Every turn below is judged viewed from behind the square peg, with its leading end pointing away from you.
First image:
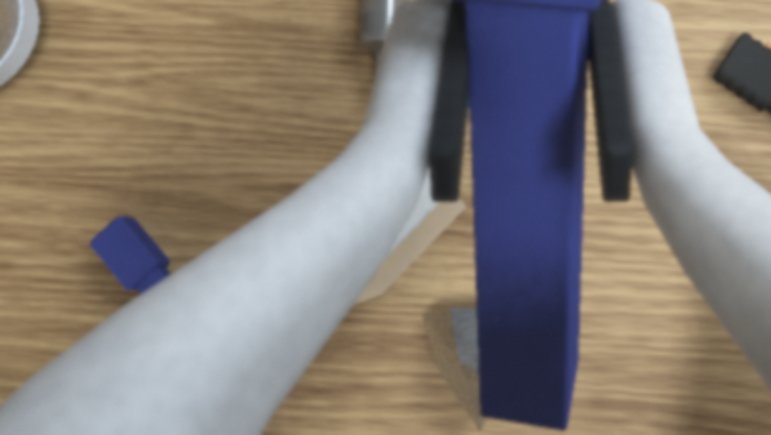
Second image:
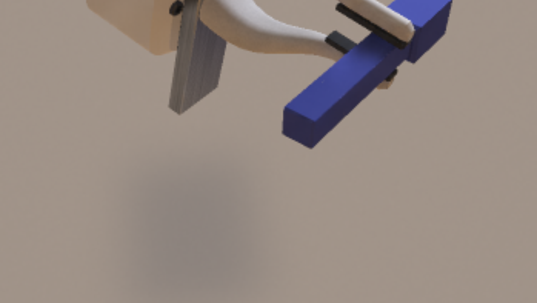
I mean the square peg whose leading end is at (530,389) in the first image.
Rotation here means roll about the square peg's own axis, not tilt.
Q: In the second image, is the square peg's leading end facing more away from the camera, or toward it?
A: Toward

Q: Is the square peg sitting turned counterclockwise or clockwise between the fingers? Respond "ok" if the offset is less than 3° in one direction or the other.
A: Clockwise

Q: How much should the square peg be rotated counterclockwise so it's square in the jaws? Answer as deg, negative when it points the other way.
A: 11
